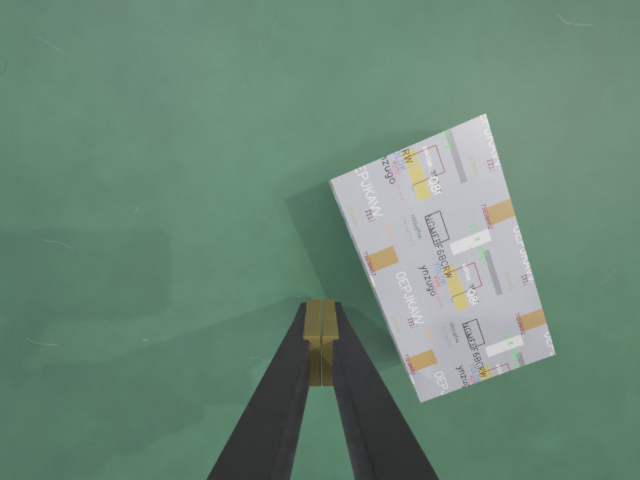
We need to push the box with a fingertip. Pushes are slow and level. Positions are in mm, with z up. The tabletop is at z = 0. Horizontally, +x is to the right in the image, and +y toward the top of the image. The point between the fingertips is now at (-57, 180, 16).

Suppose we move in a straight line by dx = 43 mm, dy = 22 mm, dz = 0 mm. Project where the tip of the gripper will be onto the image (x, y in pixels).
(411, 275)

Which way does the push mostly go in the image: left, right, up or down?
right

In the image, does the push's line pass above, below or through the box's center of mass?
Through it

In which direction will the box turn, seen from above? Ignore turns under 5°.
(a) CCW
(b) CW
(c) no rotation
c

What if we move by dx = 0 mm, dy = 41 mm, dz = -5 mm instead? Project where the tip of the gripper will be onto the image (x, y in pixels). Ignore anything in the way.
(320, 235)

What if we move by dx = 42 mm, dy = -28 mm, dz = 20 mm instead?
(415, 399)

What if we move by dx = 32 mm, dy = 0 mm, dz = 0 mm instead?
(385, 319)

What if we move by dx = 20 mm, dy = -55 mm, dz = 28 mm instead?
(367, 467)

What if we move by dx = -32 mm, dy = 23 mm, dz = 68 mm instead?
(187, 363)
